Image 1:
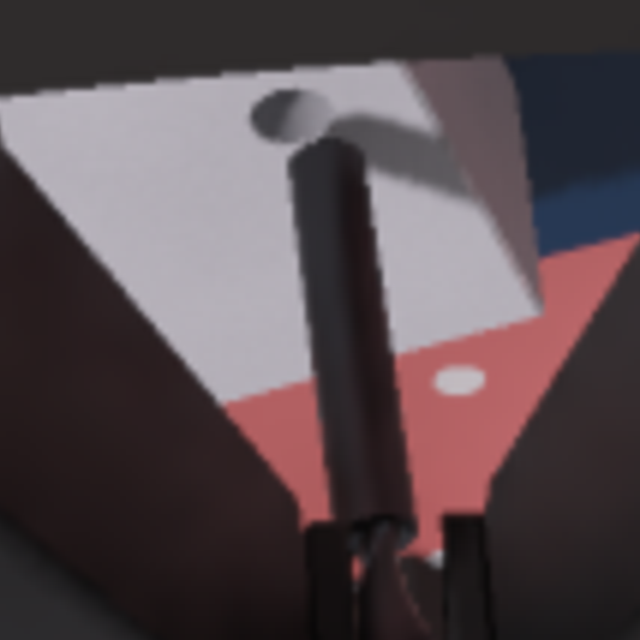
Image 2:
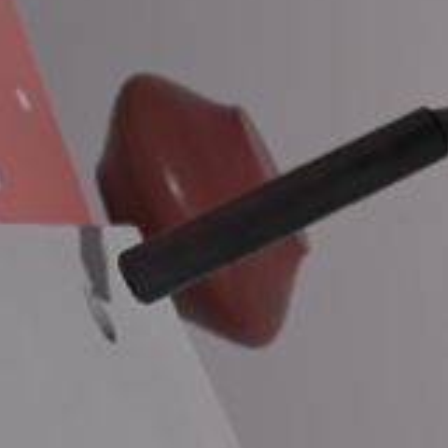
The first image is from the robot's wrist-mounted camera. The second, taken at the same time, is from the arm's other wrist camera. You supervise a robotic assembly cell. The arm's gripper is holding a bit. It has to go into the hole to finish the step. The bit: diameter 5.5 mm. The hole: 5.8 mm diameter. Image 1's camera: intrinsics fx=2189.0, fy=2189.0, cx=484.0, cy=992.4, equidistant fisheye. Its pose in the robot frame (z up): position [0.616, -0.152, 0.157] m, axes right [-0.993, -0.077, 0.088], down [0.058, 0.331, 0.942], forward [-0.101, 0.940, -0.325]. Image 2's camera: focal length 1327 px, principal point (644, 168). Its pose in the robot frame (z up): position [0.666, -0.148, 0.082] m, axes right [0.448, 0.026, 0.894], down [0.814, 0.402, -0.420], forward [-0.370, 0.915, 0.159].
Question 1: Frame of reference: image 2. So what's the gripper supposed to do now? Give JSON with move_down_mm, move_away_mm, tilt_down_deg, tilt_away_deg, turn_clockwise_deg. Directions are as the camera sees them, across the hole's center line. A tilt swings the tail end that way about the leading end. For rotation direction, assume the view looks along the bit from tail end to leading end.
{"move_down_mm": 1.4, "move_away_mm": -1.9, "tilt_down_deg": 2, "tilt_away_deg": -3, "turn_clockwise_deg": 0}
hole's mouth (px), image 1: (293, 117)
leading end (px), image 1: (325, 157)
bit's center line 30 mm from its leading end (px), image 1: (375, 524)
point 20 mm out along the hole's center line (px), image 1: (305, 342)
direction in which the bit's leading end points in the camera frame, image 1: [-0.14, -0.95, 0.28]
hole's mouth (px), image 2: (100, 311)
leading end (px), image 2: (128, 281)
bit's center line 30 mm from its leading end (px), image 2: (428, 135)
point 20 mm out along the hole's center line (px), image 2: (310, 216)
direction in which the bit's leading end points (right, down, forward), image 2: [-0.87, 0.45, -0.22]
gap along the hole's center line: 2.9 mm
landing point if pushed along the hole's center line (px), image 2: (98, 295)
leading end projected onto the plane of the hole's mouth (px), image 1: (323, 127)

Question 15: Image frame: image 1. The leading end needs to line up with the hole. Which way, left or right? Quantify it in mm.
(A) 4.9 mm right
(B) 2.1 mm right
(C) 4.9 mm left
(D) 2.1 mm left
D

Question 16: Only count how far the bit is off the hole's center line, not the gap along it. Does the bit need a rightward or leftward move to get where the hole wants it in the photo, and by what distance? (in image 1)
Leftward, 2.1 mm

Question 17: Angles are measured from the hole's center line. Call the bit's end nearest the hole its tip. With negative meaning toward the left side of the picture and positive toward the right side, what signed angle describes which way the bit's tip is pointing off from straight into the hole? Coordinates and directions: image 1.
-3°
